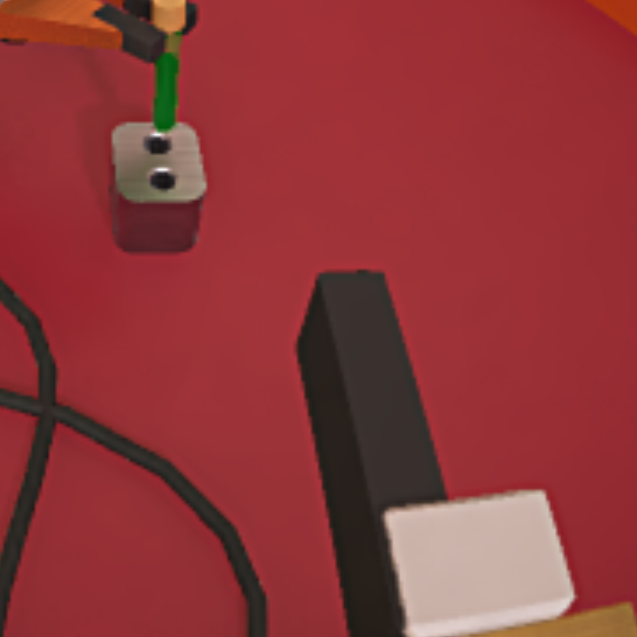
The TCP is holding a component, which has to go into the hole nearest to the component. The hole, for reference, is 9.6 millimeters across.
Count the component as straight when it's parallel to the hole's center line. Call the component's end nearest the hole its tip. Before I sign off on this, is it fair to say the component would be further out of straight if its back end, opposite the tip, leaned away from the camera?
No

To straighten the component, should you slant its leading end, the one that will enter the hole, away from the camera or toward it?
toward

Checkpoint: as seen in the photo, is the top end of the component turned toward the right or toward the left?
left
